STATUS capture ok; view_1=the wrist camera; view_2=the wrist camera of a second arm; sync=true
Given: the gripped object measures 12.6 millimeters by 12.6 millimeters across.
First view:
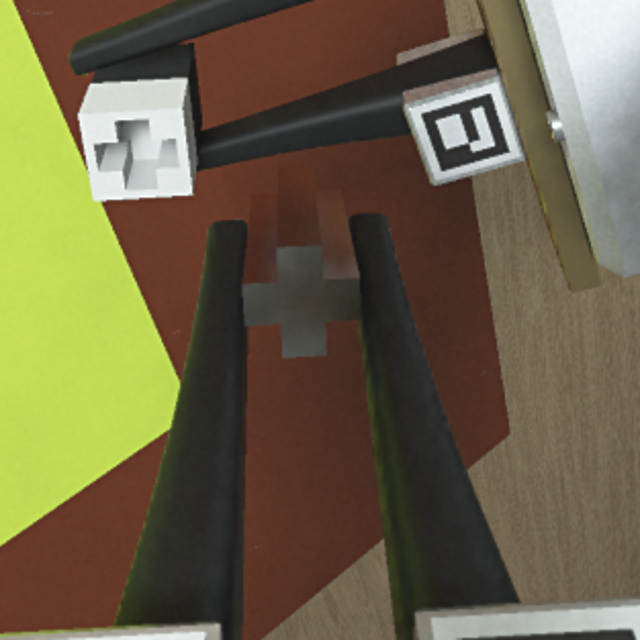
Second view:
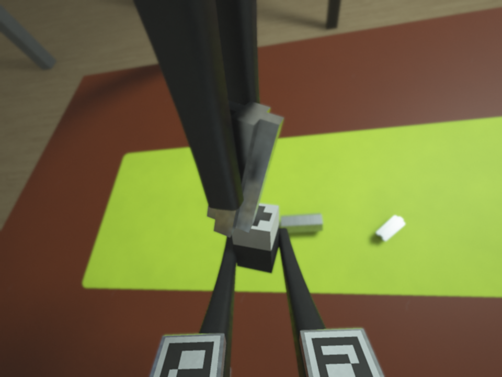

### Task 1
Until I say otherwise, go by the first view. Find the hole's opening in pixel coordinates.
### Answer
x=136, y=155
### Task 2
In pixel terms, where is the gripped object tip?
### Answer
x=297, y=208
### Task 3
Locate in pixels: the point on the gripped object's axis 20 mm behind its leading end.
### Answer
x=300, y=263
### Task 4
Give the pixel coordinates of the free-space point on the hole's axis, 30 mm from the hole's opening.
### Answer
x=106, y=275
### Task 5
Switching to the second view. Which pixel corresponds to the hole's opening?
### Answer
x=255, y=215
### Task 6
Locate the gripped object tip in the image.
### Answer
x=230, y=218
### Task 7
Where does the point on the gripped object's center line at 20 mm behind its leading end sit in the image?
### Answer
x=242, y=157
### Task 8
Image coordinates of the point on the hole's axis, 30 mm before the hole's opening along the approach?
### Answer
x=250, y=147
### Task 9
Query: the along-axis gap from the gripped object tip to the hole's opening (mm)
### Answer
19.4
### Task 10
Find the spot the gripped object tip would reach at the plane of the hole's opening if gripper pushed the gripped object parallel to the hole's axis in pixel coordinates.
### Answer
x=238, y=264
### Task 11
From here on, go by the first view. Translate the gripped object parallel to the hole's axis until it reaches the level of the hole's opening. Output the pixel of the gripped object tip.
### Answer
x=293, y=138
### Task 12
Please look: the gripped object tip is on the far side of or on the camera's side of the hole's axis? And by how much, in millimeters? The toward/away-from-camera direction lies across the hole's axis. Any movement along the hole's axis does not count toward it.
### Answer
5.8 mm to the camera's side
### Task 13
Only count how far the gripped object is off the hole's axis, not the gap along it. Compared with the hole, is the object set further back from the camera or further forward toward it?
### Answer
Further forward
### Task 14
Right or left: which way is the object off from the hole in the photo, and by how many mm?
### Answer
Right, 24.8 mm
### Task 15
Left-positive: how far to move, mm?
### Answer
24.8 mm
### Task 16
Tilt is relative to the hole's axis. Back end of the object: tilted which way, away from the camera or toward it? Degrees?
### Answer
Toward the camera, 16°
